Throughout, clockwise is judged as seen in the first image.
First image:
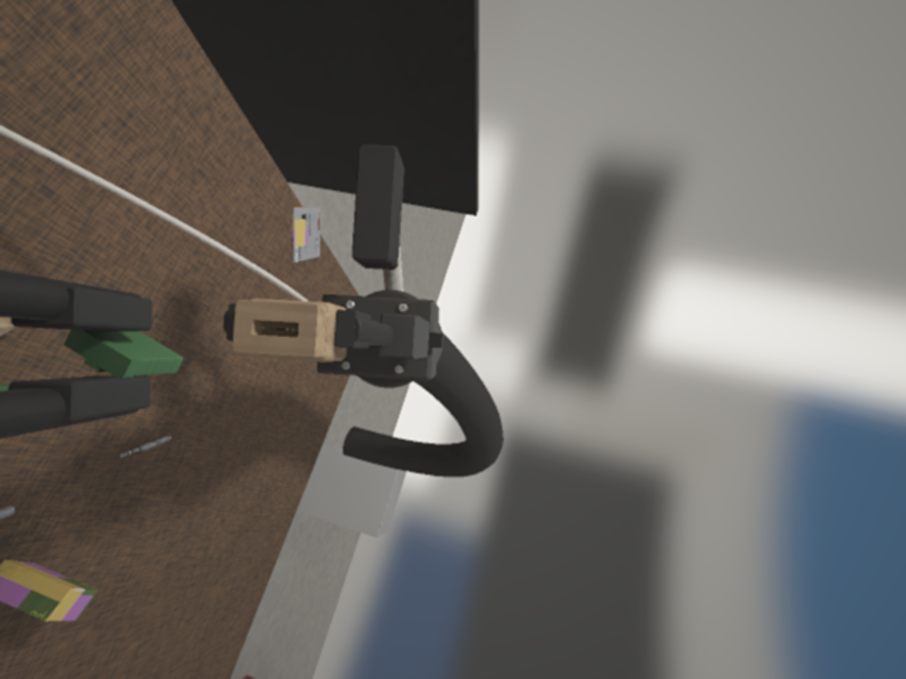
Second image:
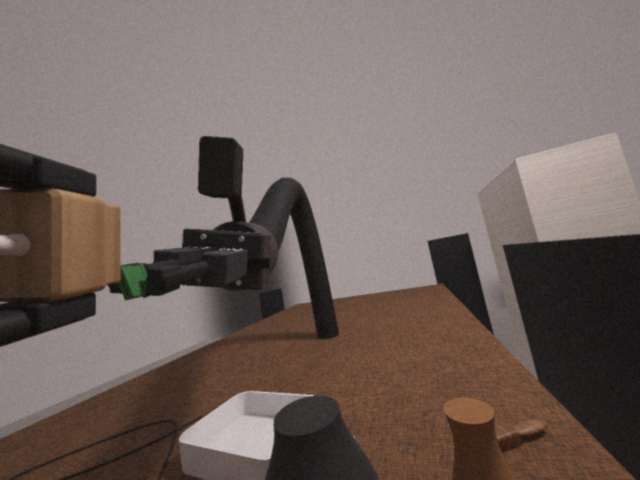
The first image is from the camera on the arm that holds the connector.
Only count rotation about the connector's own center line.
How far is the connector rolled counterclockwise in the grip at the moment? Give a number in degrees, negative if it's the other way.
-28.4

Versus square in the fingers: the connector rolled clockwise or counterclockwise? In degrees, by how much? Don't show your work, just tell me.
clockwise, 28.4°

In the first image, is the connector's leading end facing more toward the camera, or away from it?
away
